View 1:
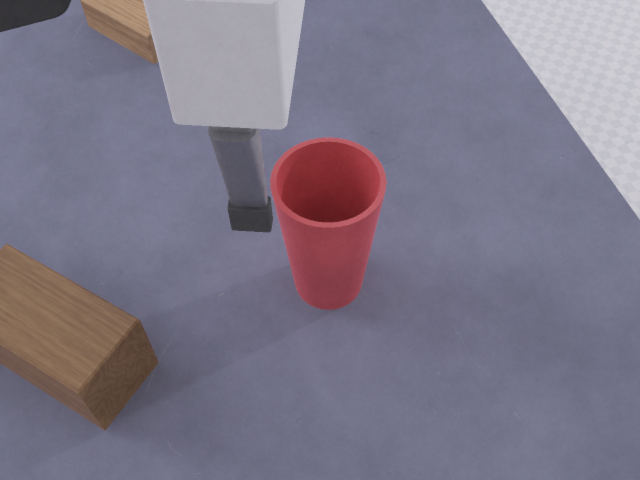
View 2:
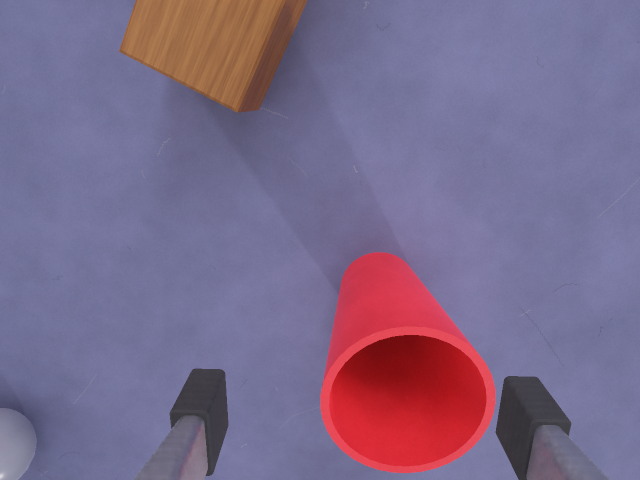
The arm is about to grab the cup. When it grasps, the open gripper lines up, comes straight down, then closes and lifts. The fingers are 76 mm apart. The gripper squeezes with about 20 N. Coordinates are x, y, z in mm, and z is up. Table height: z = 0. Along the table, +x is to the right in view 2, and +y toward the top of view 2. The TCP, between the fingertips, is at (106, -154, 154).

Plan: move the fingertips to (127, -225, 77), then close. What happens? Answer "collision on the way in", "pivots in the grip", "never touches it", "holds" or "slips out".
slips out

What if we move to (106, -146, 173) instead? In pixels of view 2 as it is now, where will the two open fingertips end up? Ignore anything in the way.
(206, 422) and (533, 430)

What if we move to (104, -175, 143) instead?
(230, 429) and (468, 436)

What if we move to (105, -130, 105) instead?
(250, 257) and (455, 260)
